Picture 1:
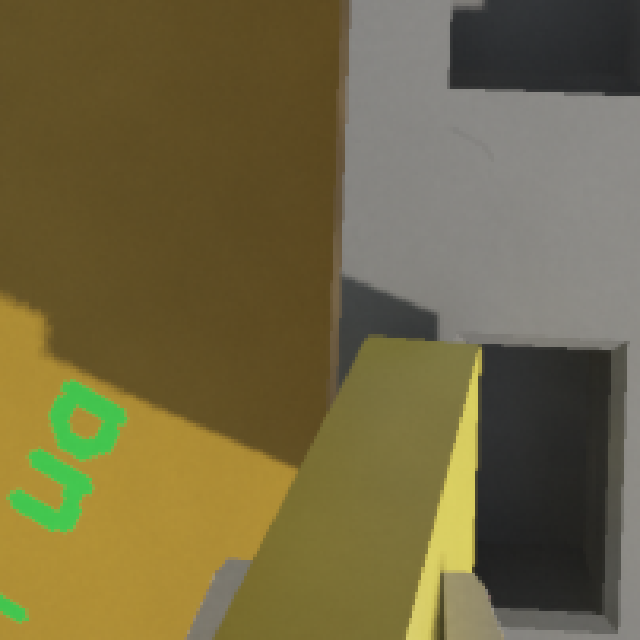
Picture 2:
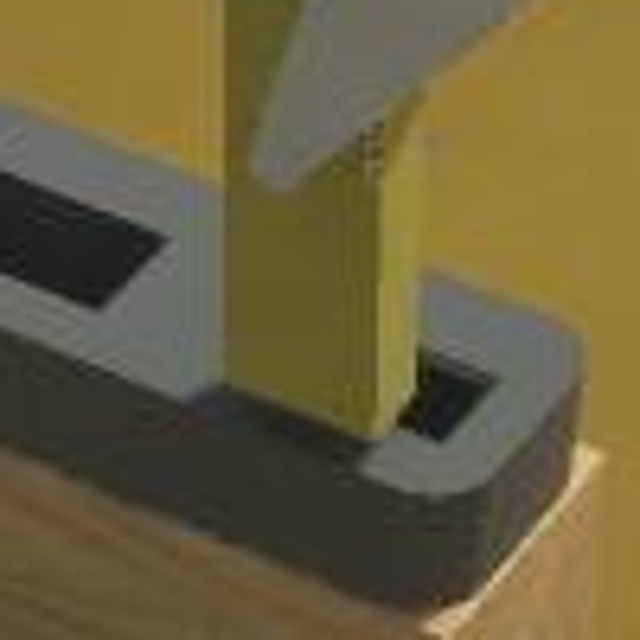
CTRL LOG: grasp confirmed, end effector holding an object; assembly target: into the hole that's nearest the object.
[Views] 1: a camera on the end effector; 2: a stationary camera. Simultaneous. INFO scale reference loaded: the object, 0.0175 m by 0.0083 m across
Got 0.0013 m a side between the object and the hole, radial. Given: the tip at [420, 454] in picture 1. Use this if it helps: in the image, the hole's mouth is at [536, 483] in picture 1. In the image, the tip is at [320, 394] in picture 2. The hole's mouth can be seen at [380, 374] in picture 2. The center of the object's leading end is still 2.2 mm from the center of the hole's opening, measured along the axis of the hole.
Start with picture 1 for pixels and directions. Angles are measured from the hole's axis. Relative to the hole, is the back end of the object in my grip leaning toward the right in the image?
No
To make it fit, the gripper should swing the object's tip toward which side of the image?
Left
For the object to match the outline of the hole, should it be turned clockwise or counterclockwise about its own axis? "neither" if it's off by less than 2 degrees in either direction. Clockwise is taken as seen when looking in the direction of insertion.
neither
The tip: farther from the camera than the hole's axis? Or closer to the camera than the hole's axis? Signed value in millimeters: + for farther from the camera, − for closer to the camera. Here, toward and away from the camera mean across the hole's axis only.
-4.2
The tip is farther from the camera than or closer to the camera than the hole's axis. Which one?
Closer
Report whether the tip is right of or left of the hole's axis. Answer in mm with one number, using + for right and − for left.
-8.2
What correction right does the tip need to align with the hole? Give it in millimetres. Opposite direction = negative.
8.2
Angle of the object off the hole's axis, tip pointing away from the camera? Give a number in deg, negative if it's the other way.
2
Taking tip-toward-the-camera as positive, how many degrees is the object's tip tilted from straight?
-2 degrees
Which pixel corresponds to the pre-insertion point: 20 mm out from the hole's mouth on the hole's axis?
[565, 589]
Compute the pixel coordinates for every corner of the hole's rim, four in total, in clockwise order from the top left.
[468, 346], [613, 353], [605, 619], [460, 611]
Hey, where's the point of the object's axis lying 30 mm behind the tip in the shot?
[371, 615]
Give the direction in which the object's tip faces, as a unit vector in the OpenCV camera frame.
[0.18, 0.01, 0.98]
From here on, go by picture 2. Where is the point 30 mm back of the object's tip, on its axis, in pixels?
[323, 171]
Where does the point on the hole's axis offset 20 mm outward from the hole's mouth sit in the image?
[397, 215]
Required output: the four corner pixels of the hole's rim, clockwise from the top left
[321, 312], [490, 380], [440, 436], [270, 367]
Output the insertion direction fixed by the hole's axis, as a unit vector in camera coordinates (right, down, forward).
[-0.05, 0.66, 0.75]
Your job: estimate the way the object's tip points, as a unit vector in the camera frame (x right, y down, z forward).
[0.02, 0.58, 0.81]
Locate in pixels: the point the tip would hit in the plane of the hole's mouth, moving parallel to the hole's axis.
[318, 411]
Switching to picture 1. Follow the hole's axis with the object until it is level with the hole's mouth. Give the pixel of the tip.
[419, 445]
